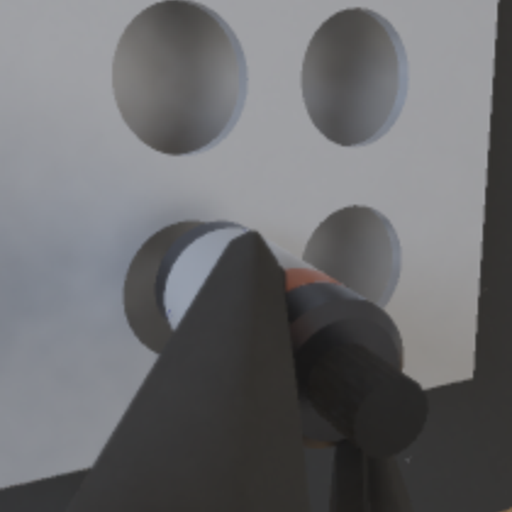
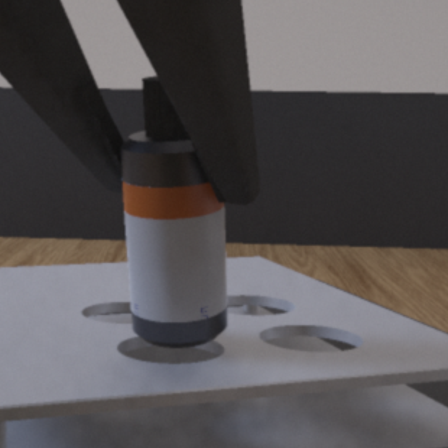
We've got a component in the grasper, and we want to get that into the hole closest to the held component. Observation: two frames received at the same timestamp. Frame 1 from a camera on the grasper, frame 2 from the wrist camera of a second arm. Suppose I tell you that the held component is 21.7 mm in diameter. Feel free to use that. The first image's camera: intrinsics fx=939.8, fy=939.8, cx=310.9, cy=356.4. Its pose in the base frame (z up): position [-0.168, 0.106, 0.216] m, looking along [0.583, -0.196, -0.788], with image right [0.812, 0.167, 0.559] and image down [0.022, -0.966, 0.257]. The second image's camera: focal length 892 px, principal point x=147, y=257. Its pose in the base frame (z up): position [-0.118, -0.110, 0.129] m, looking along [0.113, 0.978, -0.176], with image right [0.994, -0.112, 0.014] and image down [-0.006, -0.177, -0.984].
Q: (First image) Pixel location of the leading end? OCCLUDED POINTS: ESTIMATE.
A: x=211, y=280

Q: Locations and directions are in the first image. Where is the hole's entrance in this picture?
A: x=189, y=291

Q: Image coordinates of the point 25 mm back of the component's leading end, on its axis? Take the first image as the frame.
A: x=275, y=329

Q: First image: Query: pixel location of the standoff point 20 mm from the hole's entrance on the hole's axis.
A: x=247, y=316

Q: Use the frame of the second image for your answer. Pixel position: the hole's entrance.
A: x=170, y=348

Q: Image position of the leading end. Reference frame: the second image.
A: x=180, y=332

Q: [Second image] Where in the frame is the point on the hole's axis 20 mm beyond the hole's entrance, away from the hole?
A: x=172, y=260

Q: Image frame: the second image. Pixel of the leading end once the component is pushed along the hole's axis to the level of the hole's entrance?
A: x=180, y=344

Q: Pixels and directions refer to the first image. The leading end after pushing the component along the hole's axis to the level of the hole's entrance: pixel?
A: x=204, y=277

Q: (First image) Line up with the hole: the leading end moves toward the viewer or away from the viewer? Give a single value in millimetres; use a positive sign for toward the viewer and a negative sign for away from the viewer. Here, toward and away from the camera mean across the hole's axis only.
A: 2

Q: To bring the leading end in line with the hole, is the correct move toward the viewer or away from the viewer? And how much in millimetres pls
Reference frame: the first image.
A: 2 mm toward

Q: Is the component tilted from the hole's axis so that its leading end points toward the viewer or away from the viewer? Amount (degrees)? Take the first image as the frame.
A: 3° away

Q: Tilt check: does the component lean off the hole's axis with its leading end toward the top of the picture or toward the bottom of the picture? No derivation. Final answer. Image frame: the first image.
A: up
